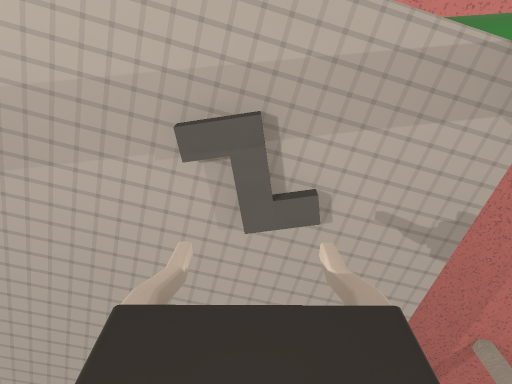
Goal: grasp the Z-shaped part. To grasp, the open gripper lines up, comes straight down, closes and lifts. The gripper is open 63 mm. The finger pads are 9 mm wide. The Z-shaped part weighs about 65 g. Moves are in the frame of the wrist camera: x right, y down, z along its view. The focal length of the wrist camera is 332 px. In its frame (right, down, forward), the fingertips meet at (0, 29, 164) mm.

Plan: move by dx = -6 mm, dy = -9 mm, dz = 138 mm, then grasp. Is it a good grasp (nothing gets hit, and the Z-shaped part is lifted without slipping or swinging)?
No.

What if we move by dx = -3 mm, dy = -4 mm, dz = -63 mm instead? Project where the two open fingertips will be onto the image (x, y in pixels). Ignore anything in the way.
(142, 271) and (348, 272)

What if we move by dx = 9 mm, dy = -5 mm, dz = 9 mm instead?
(213, 236) and (333, 236)

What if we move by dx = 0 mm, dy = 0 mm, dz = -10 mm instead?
(188, 253) and (323, 253)

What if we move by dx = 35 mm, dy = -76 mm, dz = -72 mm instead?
(268, 20) and (493, 23)

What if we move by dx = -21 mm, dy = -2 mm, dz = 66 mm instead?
(180, 229) and (271, 230)

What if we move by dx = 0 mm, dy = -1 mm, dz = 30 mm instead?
(202, 238) and (309, 238)

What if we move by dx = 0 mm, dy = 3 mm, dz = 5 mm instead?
(194, 253) and (317, 254)
